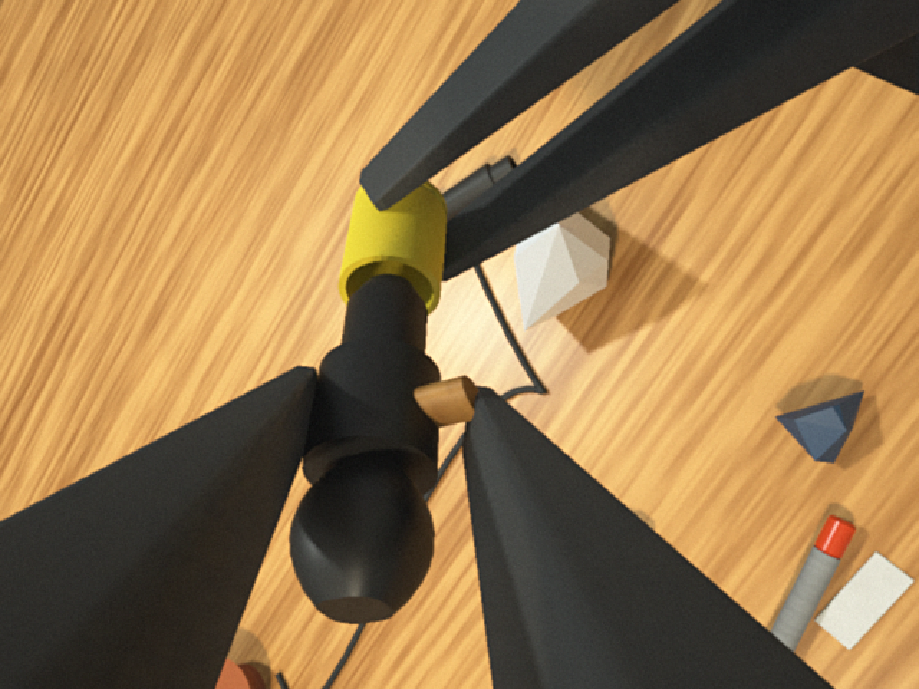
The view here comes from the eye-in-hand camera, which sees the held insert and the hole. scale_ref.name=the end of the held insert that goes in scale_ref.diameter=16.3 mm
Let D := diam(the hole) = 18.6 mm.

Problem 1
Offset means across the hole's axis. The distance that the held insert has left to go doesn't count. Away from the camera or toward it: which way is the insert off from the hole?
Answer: toward

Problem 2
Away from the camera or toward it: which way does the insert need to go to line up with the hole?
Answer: away

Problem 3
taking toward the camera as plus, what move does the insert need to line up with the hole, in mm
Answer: -3.4 mm

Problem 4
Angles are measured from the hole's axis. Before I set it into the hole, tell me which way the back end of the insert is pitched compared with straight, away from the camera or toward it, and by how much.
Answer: Toward the camera by 1.7°

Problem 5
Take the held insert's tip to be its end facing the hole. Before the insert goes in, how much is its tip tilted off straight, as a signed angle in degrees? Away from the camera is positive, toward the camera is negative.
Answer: +1.7°

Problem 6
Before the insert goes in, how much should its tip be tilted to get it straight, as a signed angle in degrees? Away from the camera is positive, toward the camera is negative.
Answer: -1.7°
